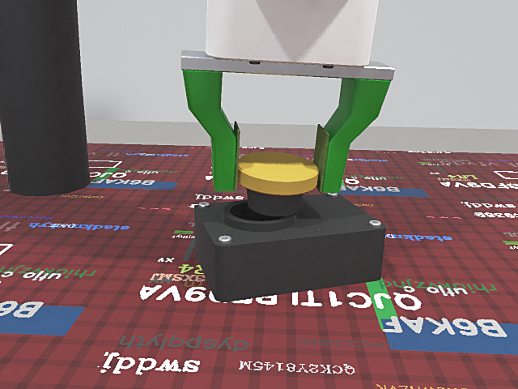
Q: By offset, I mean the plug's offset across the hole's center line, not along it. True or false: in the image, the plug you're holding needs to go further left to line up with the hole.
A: True
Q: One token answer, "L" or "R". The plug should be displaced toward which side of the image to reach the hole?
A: L
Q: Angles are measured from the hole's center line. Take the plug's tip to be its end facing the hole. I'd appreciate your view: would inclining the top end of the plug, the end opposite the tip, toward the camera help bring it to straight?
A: No
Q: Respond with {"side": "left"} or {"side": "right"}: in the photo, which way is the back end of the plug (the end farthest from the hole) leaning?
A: {"side": "right"}
